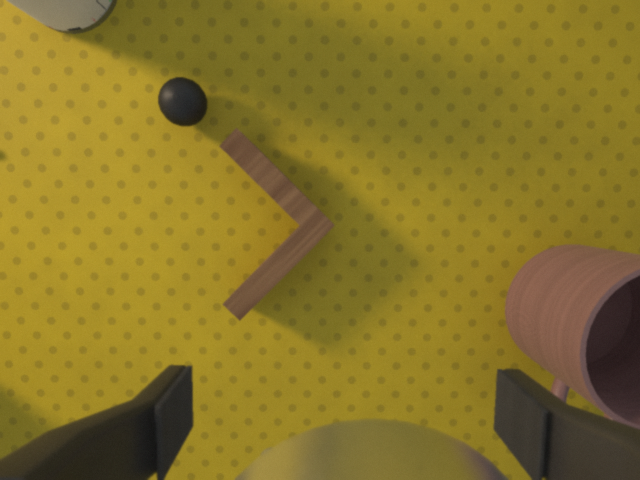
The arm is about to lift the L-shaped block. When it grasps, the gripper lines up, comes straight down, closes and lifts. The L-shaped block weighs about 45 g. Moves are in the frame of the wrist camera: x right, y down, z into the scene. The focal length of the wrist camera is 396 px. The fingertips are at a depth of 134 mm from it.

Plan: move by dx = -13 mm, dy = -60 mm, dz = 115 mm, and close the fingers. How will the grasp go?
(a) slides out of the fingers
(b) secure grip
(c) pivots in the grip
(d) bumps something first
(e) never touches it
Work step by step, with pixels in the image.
Open fingertips: [230, 227] and [392, 230]
Their height above the table: 29 mm
Way in: clear.
The fingers overlap it by 3 mm from their tips.
Width at the pads: 31 mm
Once gripped, the pads press on it about 20° from head-on.
Weight: about 45 g
Center of mass: [276, 225], 21 mm horizontally from the middle of where it's gripped
The pads can hold that.
Answer: b

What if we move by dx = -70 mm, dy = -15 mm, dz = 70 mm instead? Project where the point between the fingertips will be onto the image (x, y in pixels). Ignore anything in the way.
[200, 314]

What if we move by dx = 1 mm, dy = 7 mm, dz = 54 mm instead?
[338, 366]
